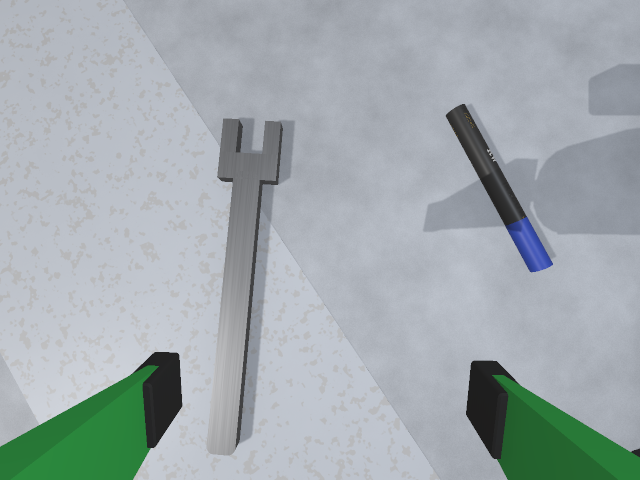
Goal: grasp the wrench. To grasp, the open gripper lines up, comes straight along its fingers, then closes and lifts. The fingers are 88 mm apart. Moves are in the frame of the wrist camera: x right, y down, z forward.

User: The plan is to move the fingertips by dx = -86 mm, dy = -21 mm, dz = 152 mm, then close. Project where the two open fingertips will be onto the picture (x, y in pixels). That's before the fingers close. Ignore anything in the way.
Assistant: [155, 268] and [267, 270]

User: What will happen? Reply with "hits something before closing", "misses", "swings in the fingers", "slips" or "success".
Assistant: success
